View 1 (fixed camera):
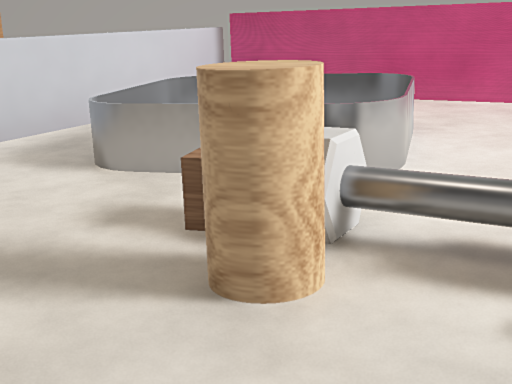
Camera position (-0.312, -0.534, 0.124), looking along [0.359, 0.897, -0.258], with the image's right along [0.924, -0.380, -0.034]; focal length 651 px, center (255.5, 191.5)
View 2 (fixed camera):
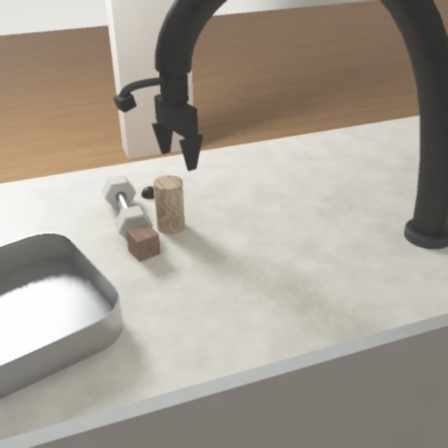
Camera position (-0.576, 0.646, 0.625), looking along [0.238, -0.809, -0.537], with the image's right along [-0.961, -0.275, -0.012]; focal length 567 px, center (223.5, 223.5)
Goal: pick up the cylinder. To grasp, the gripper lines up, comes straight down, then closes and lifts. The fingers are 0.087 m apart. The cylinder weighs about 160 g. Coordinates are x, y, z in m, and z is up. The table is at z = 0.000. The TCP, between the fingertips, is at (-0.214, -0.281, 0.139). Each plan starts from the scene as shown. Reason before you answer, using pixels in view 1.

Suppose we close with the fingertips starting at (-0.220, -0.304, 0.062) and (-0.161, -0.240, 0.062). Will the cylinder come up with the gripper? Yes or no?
Open fingertips: (255, 183) and (314, 142)
Their height above the table: 0.062 m
Way in: clear.
The fingers overlap it by 0.042 m from their tips.
Width at the pads: 0.057 m
Once gripped, the pads press on it head-on.
Weight: about 160 g
Center of mass: (263, 176), 0.015 m horizontally from the middle of where it's gripped
The pads can hold that.
Answer: Yes

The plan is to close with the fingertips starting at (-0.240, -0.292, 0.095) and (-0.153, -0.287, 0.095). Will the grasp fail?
Open fingertips: (192, 97) and (379, 81)
Their height above the table: 0.095 m
Way in: clear.
The fingers overlap it by 0.009 m from their tips.
They meet a corner or a slope.
That's too steep for friction to hold.
Answer: Yes

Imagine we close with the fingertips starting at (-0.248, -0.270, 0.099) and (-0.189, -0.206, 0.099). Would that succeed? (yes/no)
Open fingertips: (156, 85) and (236, 68)
Their height above the table: 0.099 m
Way in: clear.
The fingers overlap it by 0.005 m from their tips.
They meet a corner or a slope.
That's too steep for friction to hold.
Answer: no

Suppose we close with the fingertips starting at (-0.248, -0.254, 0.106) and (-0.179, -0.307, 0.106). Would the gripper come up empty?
Open fingertips: (147, 65) and (350, 61)
Their height above the table: 0.106 m
Way in: clear.
Between the pads: nothing. They close 0.003 m short of it.
Answer: Yes

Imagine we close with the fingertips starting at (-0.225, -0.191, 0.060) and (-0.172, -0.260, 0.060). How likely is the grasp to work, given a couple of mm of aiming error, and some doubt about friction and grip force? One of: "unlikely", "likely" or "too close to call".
Open fingertips: (167, 143) and (312, 154)
Their height above the table: 0.060 m
Way in: a finger hits the cylinder at (305, 63).
Answer: unlikely
